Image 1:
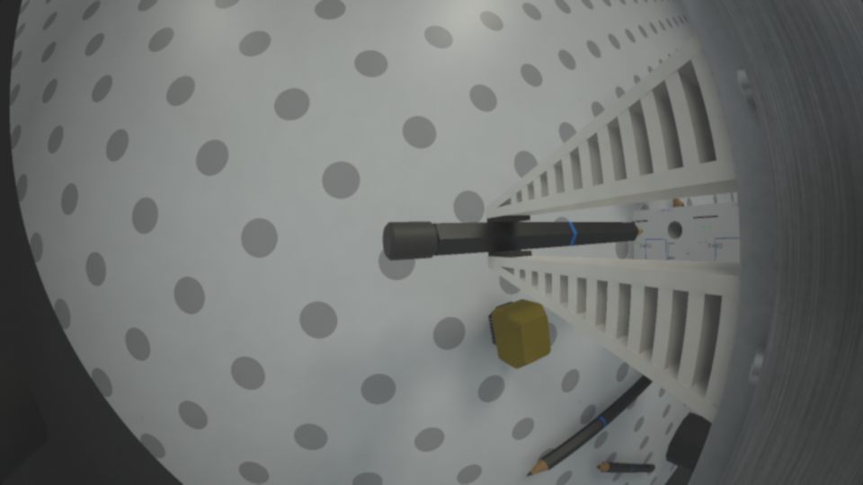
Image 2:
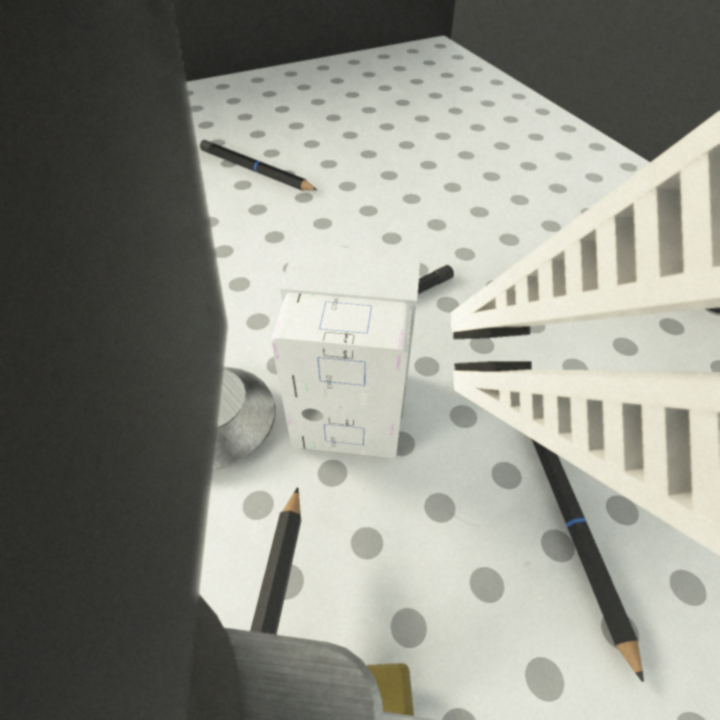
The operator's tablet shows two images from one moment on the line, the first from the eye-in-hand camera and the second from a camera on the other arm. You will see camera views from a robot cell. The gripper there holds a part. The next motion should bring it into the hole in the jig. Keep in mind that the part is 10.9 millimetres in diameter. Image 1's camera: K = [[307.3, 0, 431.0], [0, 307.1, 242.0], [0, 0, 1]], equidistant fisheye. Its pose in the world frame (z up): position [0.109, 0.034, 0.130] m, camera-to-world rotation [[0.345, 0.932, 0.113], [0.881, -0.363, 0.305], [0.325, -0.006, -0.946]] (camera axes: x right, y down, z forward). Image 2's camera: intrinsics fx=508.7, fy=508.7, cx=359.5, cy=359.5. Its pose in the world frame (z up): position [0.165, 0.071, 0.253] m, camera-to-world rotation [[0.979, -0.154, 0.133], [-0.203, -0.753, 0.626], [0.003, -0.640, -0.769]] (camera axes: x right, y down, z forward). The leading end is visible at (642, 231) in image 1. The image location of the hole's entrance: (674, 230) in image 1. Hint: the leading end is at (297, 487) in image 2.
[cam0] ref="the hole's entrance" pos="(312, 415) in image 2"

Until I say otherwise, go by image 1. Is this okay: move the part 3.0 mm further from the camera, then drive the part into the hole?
Not yet. That move goes the wrong way. Tilt the part's tail end 4.5 degrees further from the camera, pivoting on its leading end. Shift the part 3.0 mm nearer to the camera. Then push it straight in.
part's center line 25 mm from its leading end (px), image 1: (620, 232)
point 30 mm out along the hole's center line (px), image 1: (653, 231)
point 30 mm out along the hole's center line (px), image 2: (301, 468)
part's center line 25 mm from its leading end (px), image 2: (285, 539)
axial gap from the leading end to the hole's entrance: 38.6 mm
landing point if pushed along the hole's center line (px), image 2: (312, 418)
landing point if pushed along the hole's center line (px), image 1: (671, 230)
